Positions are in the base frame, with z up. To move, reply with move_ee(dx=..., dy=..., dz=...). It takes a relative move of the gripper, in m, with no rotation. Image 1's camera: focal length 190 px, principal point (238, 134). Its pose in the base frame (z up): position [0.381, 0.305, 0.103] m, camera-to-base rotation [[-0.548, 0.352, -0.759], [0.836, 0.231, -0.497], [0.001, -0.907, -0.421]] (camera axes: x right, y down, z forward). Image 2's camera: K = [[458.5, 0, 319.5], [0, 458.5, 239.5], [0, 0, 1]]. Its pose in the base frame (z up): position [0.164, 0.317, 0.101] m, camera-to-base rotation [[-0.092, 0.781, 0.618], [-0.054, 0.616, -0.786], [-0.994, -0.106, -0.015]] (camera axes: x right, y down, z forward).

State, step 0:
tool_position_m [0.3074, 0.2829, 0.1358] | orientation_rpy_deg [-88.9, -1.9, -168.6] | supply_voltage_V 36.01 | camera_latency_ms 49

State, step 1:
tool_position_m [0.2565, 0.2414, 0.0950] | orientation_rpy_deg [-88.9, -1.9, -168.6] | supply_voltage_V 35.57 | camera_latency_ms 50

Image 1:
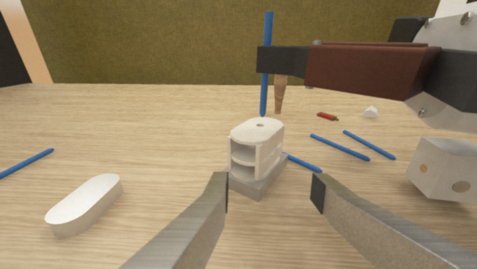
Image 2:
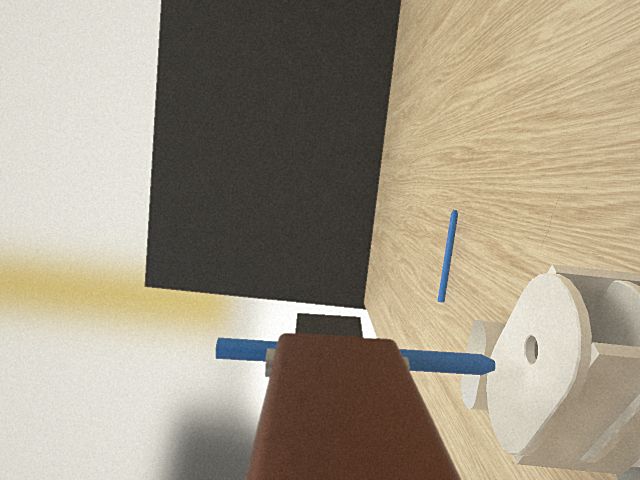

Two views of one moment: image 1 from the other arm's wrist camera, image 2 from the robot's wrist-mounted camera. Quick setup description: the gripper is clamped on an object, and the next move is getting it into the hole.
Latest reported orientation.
[-88.9, -1.9, -168.6]
